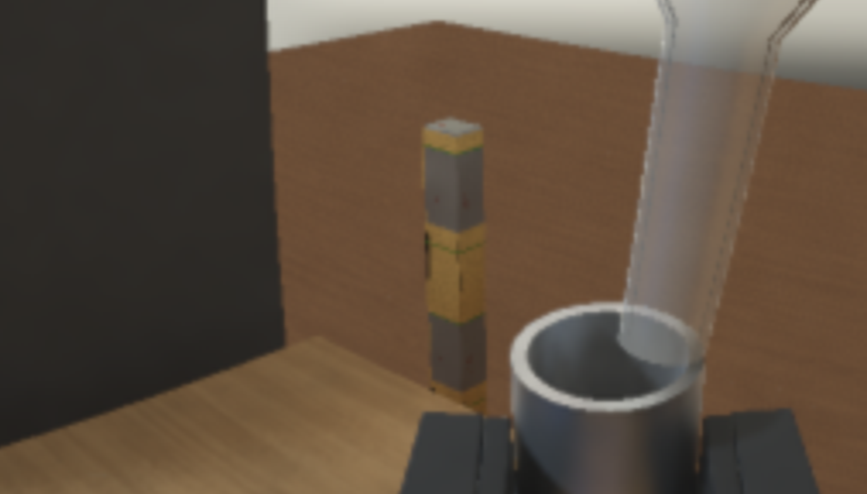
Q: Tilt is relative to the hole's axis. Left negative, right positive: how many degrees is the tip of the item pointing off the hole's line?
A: -8.6°
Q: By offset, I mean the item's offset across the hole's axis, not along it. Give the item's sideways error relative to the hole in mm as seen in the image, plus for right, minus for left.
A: +5 mm
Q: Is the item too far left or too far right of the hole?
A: right
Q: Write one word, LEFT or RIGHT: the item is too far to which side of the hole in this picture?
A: RIGHT
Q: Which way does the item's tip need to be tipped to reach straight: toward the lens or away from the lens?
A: Away from the lens, by 6.3°.
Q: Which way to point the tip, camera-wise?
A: Away from the camera.
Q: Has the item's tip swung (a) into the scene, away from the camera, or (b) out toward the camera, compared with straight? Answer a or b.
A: b
